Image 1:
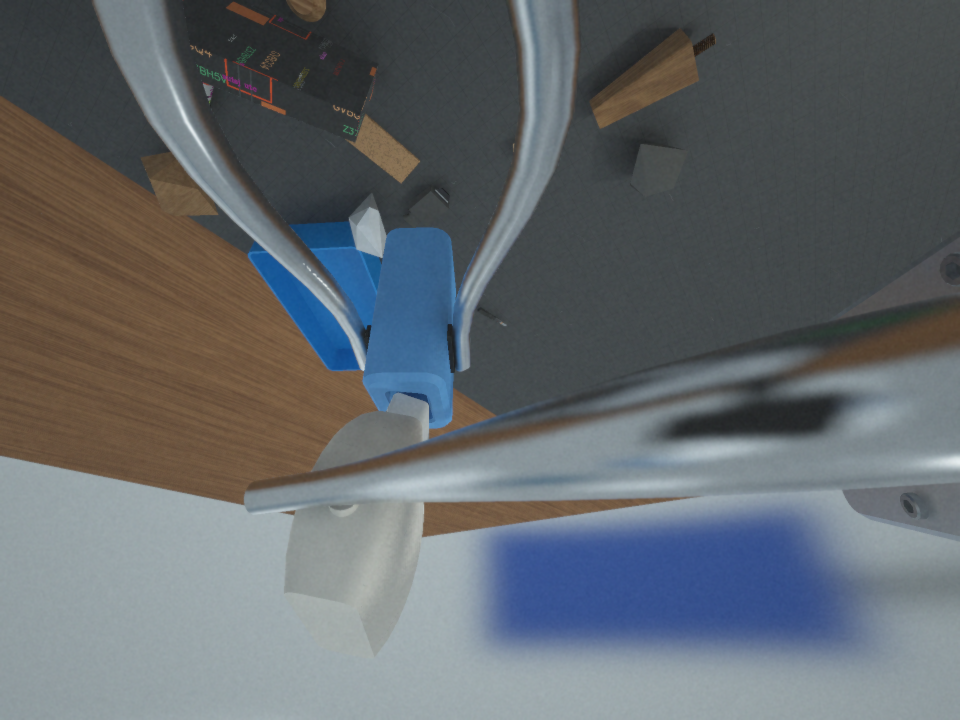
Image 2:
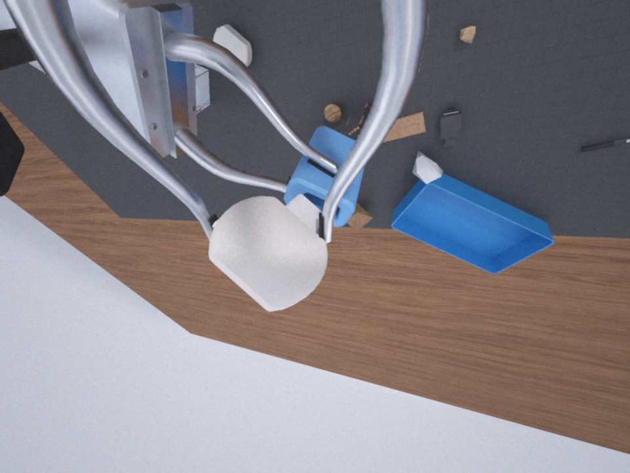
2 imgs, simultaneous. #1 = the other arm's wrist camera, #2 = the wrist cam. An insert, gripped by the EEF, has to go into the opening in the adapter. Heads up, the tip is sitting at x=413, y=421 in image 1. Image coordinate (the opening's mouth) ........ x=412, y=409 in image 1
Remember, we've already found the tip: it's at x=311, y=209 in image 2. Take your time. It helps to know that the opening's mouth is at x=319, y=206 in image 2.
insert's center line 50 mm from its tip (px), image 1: x=350, y=589
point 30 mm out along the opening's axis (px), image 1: x=404, y=502
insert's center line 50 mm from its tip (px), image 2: x=251, y=270
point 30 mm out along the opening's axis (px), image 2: x=306, y=244
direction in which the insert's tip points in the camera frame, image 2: [0.58, -0.65, 0.49]
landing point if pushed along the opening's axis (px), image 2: x=314, y=202
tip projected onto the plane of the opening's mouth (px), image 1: x=414, y=404

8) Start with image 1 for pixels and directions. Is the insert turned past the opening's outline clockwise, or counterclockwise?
clockwise

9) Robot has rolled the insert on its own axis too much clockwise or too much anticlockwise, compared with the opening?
clockwise

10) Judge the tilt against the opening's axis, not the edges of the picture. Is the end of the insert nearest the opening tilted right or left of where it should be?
right

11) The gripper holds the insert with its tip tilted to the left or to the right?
The tip is tilted to the right.

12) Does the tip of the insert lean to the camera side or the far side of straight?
It leans to the far side, by 17°.

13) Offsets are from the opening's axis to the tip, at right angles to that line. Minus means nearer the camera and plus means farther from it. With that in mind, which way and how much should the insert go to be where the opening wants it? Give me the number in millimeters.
+4 mm

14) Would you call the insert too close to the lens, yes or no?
Yes
